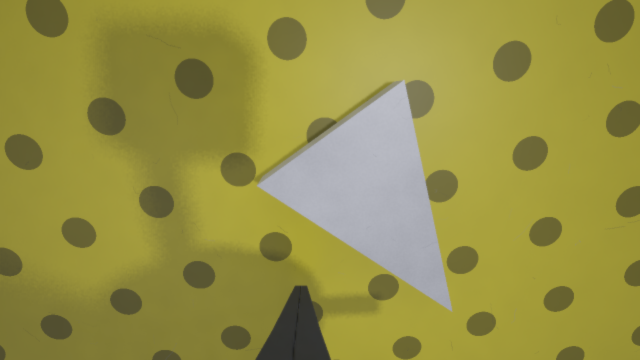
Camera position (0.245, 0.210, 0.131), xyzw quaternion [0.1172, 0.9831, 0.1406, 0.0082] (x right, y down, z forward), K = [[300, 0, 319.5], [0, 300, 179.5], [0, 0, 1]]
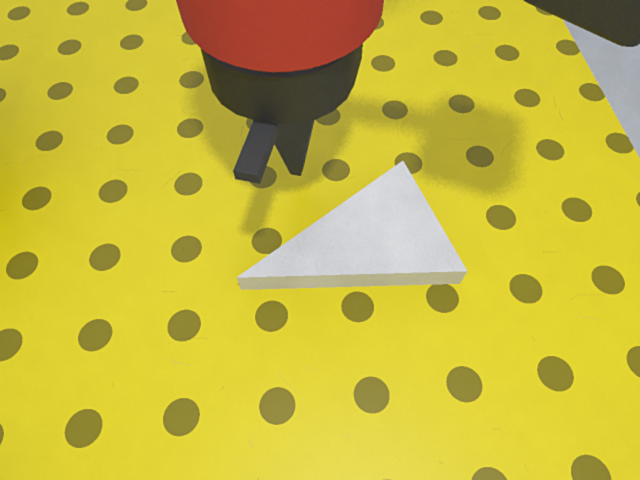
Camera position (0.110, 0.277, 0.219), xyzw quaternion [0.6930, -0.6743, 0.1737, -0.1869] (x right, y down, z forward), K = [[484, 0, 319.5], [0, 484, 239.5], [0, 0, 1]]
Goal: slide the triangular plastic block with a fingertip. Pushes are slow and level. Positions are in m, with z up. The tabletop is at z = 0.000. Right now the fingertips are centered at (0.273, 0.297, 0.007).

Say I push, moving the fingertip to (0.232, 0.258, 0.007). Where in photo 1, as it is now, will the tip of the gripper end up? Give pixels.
(369, 196)

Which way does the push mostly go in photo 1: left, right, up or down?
up

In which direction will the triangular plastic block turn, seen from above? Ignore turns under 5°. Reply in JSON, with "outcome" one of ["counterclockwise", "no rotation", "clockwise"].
{"outcome": "no rotation"}

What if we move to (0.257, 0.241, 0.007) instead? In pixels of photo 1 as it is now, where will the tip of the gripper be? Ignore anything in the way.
(303, 171)

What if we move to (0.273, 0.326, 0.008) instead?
(315, 338)
